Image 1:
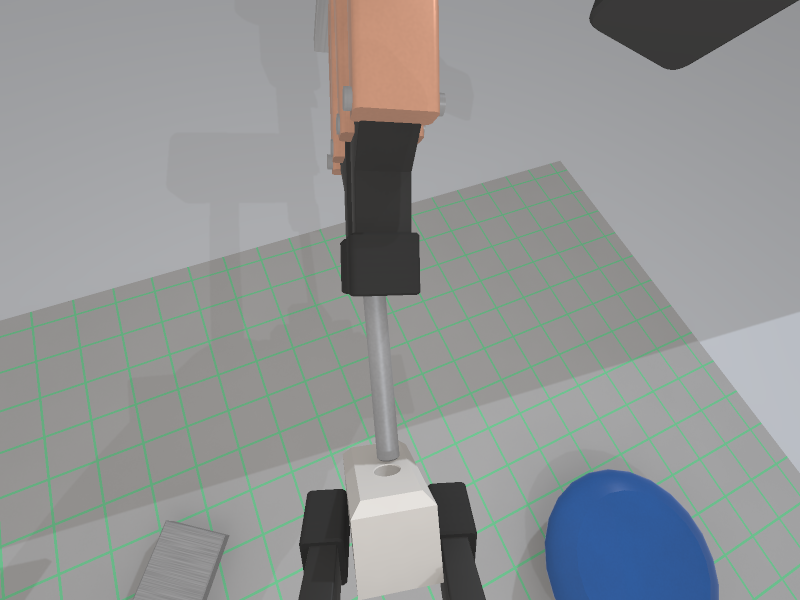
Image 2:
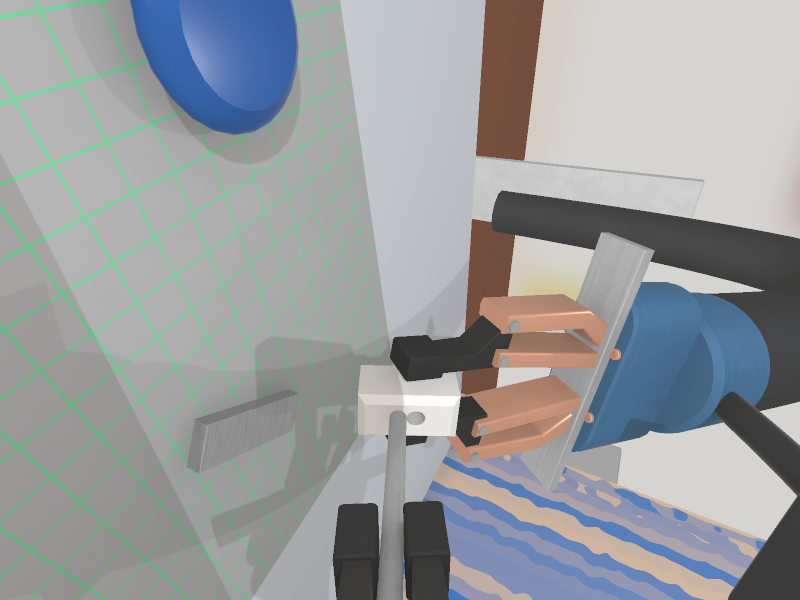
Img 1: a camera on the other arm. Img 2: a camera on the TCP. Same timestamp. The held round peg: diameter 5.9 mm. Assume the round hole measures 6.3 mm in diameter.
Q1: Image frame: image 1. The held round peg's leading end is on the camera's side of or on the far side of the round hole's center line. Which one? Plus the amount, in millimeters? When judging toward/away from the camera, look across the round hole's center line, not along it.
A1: far side, 6 mm

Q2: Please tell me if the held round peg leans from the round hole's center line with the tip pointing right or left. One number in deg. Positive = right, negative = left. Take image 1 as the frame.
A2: 0

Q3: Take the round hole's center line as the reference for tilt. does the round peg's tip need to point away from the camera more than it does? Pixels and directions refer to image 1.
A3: yes

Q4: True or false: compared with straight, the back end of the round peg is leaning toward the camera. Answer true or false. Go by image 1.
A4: false
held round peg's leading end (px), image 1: (388, 457)
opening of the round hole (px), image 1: (386, 469)
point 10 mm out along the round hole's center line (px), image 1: (383, 429)
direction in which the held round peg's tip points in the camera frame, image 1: [0.09, 1.00, -0.01]
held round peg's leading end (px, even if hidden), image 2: (398, 416)
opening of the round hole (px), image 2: (415, 419)
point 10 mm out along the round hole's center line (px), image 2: (417, 440)
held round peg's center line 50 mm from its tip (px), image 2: (391, 554)
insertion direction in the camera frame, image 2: [-0.02, -0.44, 0.90]
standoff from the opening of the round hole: 0 mm
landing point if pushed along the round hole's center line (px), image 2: (398, 415)
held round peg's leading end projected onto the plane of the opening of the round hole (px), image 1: (388, 458)
